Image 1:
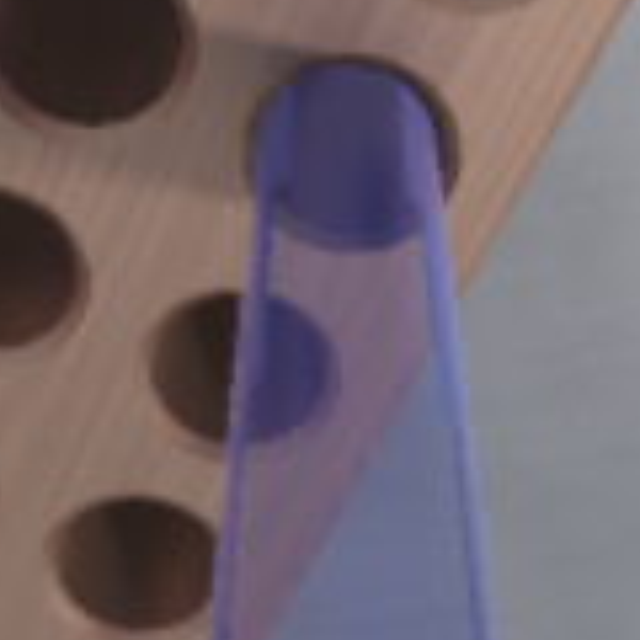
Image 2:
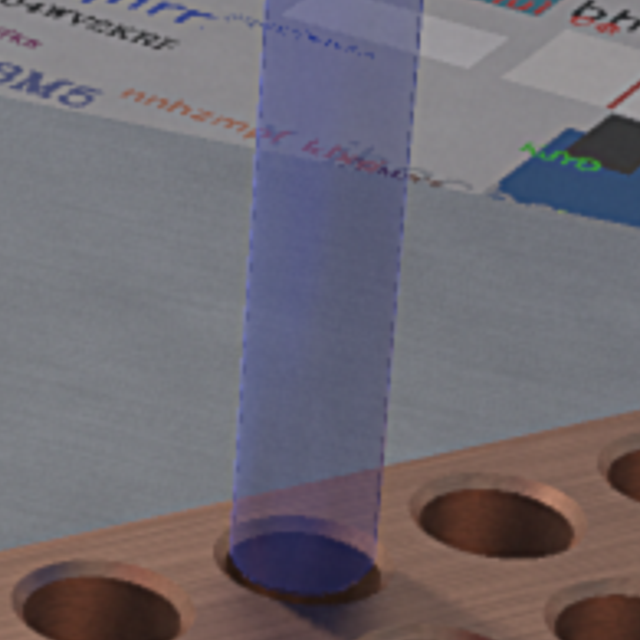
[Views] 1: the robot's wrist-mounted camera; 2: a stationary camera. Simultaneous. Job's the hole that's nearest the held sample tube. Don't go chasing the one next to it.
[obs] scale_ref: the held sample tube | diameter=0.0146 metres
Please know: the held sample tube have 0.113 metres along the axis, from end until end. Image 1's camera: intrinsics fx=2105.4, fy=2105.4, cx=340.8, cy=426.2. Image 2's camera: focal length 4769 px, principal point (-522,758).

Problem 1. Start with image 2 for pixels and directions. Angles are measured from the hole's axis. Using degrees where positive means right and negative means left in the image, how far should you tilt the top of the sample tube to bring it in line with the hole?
3°
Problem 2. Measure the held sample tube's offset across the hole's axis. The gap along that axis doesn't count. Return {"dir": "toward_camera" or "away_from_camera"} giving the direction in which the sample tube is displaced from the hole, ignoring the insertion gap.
{"dir": "toward_camera"}
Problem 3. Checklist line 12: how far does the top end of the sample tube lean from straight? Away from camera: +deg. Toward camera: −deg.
-5°
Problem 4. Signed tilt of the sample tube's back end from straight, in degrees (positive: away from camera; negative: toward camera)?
-5°
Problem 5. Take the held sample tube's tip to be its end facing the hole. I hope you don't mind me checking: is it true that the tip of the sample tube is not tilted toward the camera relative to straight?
Yes
